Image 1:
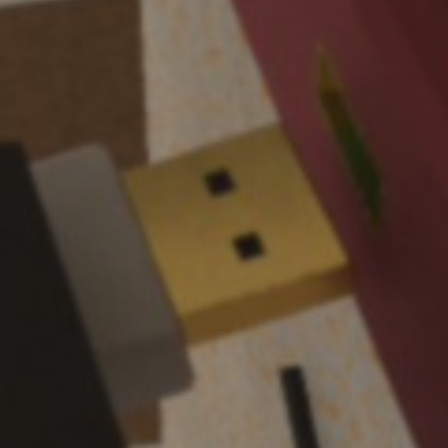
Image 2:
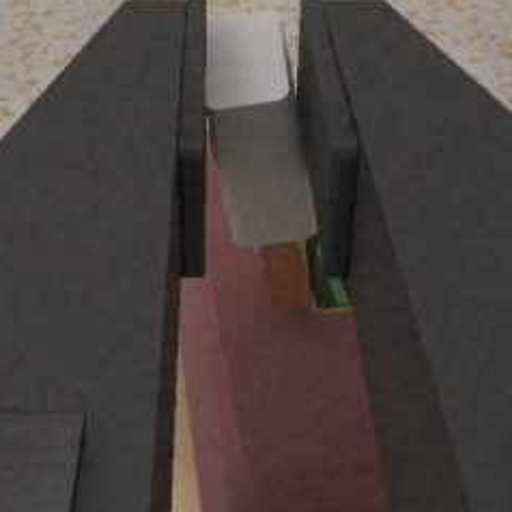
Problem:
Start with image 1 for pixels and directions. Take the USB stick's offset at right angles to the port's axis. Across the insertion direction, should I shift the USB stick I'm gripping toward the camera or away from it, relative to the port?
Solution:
I should shift it toward the camera.
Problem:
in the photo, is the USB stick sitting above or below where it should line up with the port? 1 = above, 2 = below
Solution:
2
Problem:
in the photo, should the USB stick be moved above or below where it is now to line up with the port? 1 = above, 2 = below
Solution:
1
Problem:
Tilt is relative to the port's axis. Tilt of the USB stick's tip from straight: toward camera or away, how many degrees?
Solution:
Toward, 6°
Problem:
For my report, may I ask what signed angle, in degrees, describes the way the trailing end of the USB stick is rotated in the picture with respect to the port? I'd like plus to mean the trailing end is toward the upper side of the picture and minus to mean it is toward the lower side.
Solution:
-11°
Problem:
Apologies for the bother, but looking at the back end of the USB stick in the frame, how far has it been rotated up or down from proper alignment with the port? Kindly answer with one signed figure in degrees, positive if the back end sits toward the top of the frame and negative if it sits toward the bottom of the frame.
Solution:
-11°
